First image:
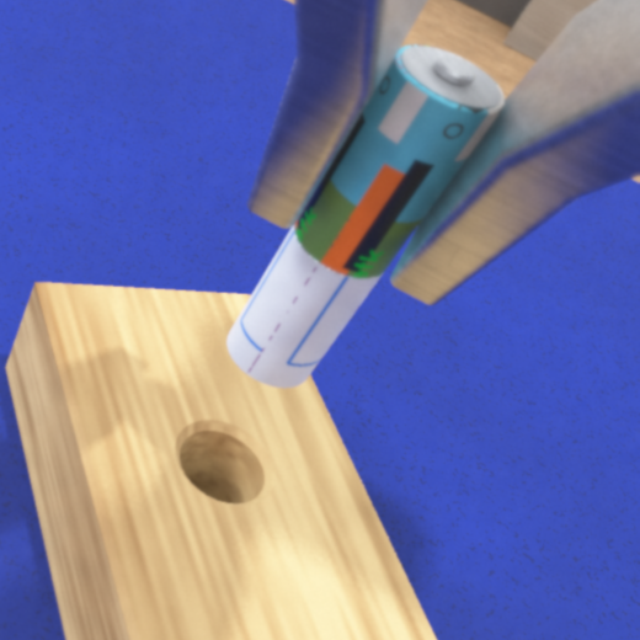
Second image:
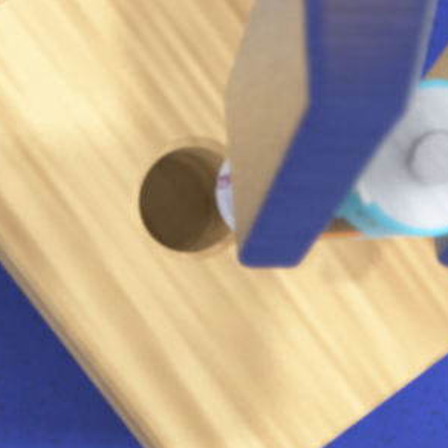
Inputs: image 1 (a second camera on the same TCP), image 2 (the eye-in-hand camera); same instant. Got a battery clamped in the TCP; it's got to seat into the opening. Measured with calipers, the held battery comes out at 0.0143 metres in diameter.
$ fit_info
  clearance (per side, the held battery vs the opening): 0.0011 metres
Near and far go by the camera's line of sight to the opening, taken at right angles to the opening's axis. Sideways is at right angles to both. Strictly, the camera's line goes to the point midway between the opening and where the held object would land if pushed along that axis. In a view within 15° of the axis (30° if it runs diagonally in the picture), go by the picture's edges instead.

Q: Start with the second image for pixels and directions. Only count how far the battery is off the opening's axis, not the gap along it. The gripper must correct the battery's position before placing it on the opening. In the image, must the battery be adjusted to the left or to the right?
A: To the left

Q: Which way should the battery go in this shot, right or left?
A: It should go left.
